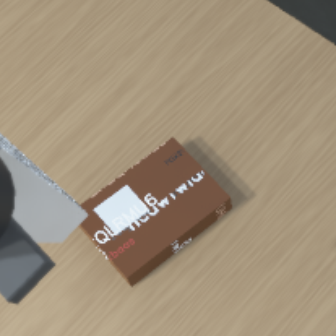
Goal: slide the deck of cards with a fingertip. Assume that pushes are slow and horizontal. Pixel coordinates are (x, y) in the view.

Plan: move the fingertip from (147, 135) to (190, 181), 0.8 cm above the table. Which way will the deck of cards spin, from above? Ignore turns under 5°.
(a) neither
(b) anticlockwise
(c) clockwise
c
